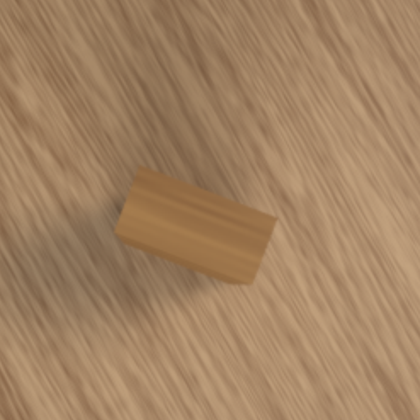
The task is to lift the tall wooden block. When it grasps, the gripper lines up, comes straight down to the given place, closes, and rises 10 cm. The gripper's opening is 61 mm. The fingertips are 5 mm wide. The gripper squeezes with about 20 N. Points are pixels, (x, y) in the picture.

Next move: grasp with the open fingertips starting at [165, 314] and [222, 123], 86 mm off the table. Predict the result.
It's held firmly, and lifts cleanly.
